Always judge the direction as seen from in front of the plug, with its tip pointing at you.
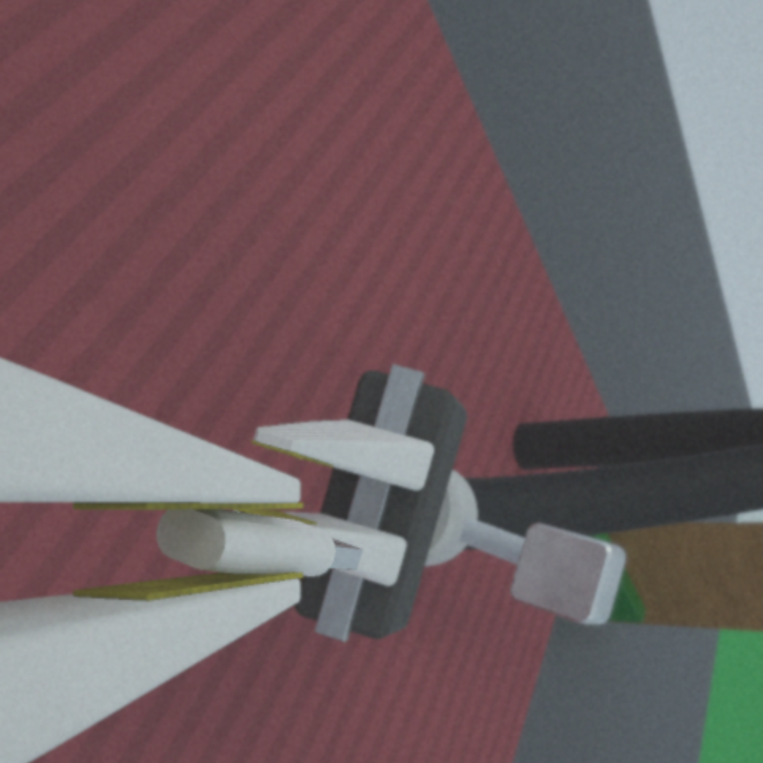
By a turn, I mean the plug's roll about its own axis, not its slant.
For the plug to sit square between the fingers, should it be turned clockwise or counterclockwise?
clockwise
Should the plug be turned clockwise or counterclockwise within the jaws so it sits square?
clockwise
